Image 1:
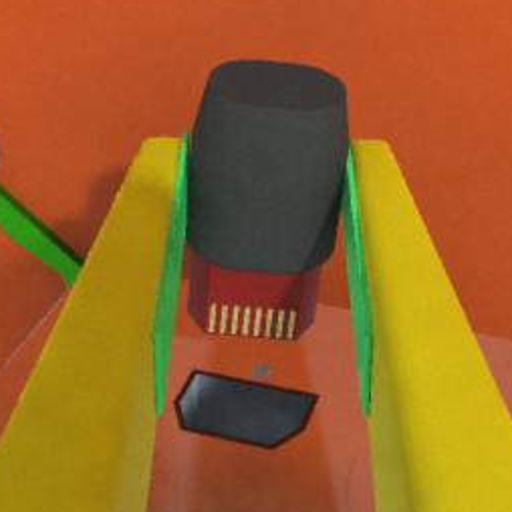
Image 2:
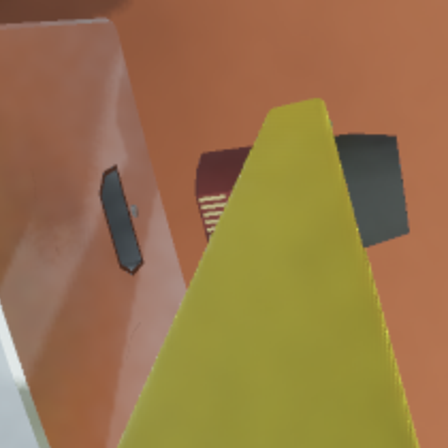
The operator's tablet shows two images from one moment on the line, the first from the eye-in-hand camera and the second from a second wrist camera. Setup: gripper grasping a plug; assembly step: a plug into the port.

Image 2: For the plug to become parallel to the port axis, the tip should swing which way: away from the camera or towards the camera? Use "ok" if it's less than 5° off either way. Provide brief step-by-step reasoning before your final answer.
If it were straight, the plug would be seen about 76° from end-on
It's seen about 77° from end-on
Its rear end leans 77 - 76 = 1° away from the camera, so its tip points towards the camera
=> ok
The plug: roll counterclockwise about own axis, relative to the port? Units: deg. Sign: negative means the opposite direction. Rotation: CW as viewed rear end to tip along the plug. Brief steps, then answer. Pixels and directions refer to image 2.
Across its tip, its midline runs from (196, 167) to (217, 251)
Matched to the port, that would run from (198, 162) to (215, 257)
So it's rolled about 17° counterclockwise
=> 17
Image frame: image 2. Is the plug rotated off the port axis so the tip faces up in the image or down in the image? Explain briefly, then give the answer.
Tip at (207, 210)
20 mm back along its center line: (347, 192)
If it were straight, that would be at (344, 179)
The difference has a component of 13.0 px down in the image
At about 7.22 px/mm, that's 13.0 / 7.22 = 1.8 mm
Its rear end leans asin(1.8 / 20) = 5° that way, so its tip points up in the image
=> Up
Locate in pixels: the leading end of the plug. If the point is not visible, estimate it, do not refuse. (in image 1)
(250, 313)
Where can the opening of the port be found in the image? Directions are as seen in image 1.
(241, 410)
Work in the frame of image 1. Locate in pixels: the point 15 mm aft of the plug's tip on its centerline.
(264, 194)
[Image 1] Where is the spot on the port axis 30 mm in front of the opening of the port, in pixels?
(242, 175)
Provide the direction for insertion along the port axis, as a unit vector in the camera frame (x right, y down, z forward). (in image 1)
[-0.02, 0.92, 0.39]
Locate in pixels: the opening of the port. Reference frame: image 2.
(120, 222)
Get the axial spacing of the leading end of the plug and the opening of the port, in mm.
13.1
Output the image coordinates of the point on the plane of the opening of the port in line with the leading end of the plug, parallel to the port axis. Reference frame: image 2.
(122, 228)
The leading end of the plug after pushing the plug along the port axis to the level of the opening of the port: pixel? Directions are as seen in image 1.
(249, 411)
